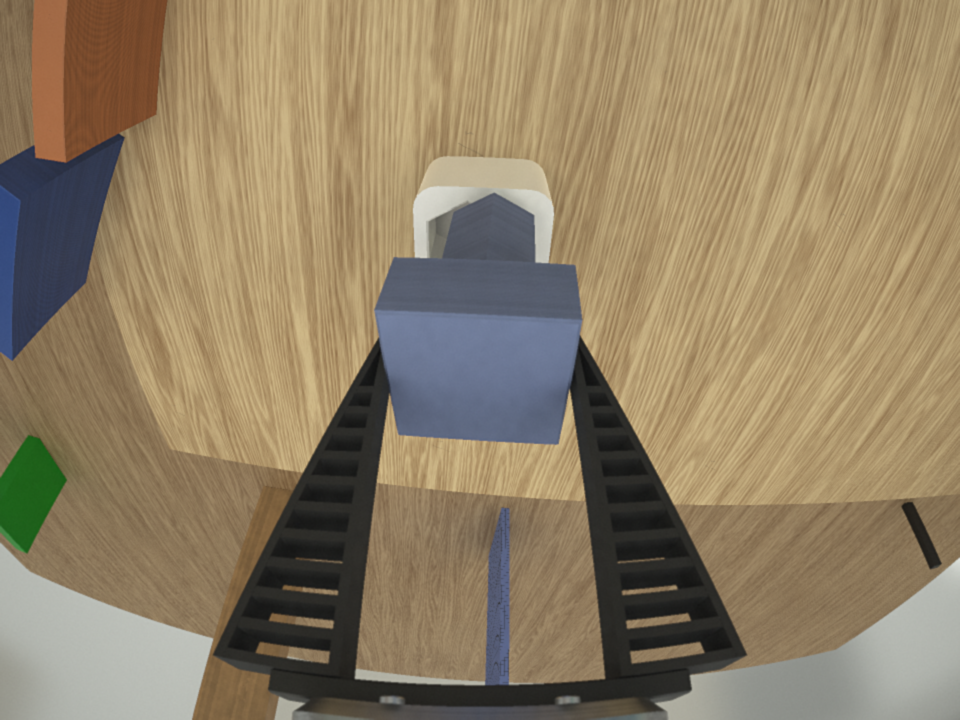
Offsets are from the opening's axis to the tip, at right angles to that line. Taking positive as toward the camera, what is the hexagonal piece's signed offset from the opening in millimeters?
+12 mm

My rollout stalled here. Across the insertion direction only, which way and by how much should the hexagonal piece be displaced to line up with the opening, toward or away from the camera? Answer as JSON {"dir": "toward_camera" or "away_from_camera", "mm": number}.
{"dir": "away_from_camera", "mm": 12}

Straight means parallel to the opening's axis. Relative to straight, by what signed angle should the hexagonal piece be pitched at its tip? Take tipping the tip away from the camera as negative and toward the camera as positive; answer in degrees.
-5°

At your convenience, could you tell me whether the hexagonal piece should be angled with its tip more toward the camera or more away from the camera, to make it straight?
Away

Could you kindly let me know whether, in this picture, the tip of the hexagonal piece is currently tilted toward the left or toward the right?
The tip is tilted toward the right.

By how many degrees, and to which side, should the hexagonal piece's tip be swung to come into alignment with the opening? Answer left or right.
2 degrees, left

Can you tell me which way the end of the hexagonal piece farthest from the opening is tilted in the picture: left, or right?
Left

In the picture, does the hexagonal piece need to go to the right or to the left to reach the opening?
It needs to go to the left.

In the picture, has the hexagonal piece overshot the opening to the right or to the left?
It has overshot to the right.

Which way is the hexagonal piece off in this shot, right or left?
It's off to the right.
